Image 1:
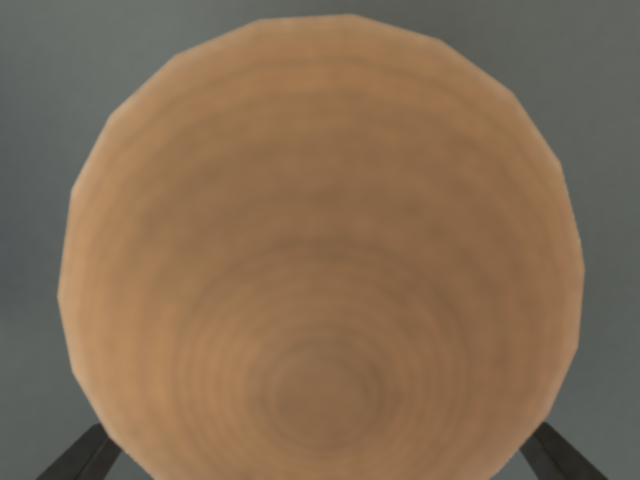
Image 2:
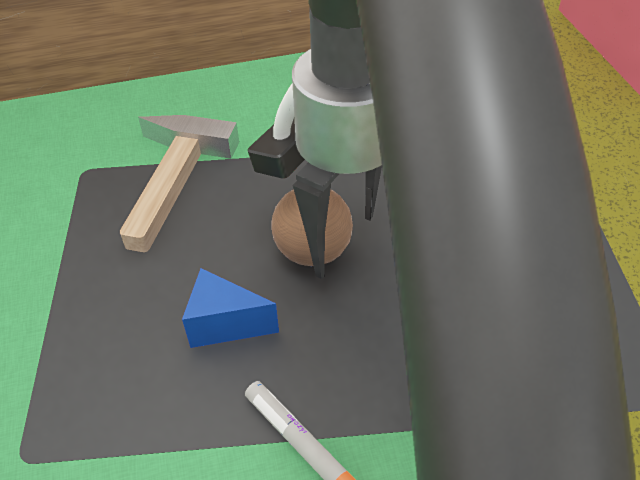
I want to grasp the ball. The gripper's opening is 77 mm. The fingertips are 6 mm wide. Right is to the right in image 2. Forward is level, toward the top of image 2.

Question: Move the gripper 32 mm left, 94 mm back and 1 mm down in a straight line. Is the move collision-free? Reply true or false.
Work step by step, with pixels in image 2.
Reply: Path of the gripper's tip: (345, 246) to (308, 335)
Height above the table: 29 mm to 29 mm
Nothing is in the way.
Answer: true
